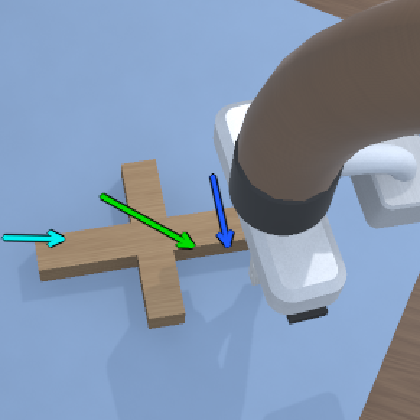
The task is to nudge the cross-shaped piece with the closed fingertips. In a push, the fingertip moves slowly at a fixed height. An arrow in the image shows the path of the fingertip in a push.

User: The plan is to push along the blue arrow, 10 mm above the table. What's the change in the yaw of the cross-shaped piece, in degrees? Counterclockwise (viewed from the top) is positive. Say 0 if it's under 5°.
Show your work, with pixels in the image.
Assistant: The push goes from (212, 176) to (227, 244).
In the image, it goes mostly down.
The center of mass is at (152, 242).
The push's line passes right of the center of mass.
Pushing down, right of the center of mass, turns it clockwise.
Answer: -20
